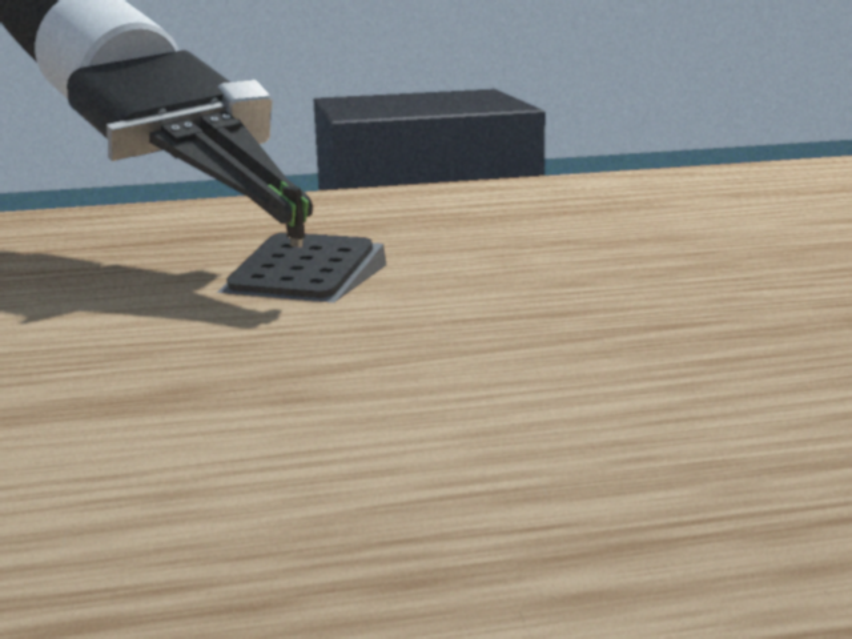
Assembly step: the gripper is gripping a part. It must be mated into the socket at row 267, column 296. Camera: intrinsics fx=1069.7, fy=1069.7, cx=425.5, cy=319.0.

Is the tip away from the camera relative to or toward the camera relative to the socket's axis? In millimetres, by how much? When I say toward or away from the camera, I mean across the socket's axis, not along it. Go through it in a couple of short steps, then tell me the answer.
Tip at (296, 245), socket at (296, 267)
Gap along the axis ≈ 23.2 mm
Pushed straight in, it lands at (303, 284)
Its miss has a component of 17.0 px toward the camera
Scale that way ≈ 0.79 px/mm
Offset = 17.0 / 0.79 = 21.5 mm
Final answer: Toward, 21.5 mm

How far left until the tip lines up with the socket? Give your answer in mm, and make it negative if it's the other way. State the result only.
2.1
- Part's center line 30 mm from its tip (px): (292, 191)
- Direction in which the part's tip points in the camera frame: [0.03, 0.91, 0.41]
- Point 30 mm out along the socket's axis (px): (288, 219)
